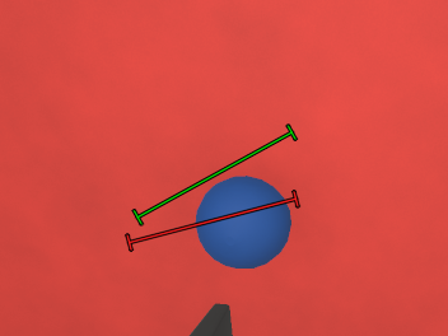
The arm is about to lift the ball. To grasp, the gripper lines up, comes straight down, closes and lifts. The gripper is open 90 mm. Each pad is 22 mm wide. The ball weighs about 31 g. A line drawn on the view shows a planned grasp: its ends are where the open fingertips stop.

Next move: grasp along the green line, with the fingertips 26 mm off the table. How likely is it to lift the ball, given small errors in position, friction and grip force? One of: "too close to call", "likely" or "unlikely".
unlikely
